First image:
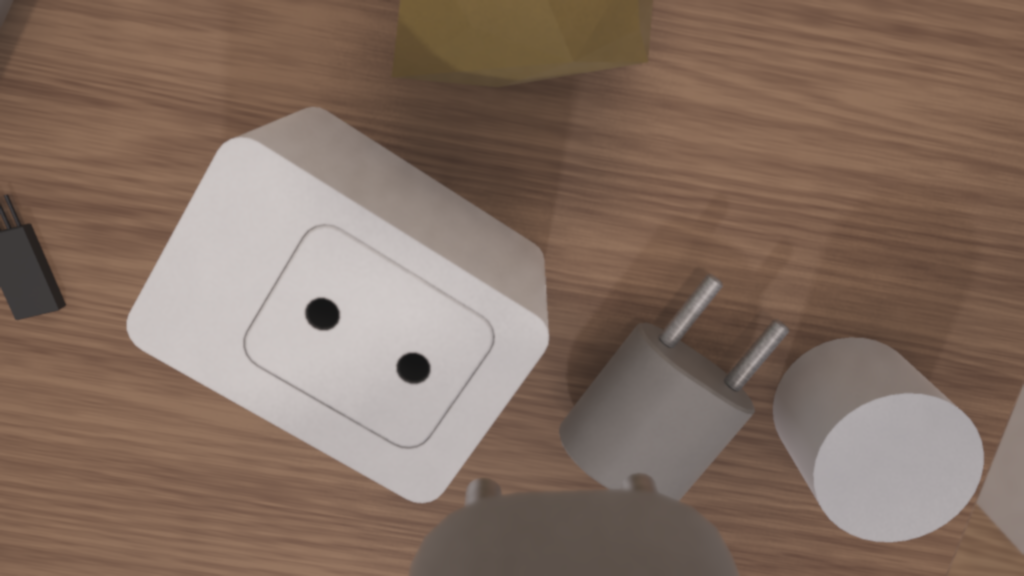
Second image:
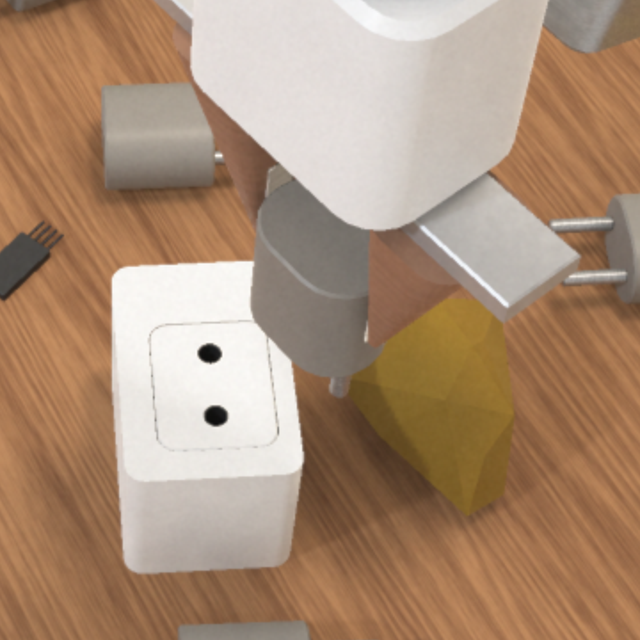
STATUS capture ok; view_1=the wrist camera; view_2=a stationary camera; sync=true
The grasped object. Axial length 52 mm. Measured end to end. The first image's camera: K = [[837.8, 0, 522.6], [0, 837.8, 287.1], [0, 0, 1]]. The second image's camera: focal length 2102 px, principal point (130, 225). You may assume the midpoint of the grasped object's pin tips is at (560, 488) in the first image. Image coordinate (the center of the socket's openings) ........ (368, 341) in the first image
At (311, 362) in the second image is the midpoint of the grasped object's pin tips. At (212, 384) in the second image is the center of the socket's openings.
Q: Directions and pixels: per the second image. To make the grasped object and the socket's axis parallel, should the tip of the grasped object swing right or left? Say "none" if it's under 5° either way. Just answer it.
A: none

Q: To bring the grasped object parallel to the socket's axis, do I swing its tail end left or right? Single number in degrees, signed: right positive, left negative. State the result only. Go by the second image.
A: 0

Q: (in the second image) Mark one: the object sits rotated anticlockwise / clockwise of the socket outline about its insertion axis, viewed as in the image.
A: anticlockwise

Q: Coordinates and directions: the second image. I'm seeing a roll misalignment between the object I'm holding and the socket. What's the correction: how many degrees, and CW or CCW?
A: 35° CW

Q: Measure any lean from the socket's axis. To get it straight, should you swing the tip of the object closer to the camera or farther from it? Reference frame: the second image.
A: closer

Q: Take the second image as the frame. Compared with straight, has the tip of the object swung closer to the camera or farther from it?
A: farther

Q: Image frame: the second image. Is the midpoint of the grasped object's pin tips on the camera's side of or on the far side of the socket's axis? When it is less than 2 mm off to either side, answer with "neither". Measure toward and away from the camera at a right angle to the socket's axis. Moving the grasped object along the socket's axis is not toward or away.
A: camera's side

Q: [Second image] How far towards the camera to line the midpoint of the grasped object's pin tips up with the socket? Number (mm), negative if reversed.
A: -23.4
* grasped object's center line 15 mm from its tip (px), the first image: (568, 566)
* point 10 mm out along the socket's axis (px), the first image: (357, 363)
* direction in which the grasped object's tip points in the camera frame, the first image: [-0.01, -0.33, 0.95]
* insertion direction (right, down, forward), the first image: [0.01, -0.31, 0.95]
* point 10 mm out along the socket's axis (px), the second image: (214, 363)
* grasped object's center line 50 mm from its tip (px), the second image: (328, 238)
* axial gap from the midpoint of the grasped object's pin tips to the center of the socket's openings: 50.3 mm
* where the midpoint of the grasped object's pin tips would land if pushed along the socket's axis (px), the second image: (296, 472)
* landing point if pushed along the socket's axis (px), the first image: (551, 338)

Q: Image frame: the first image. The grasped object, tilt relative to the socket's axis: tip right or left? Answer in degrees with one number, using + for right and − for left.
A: -1

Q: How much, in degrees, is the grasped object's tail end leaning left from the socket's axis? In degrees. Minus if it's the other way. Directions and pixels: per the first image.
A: -1
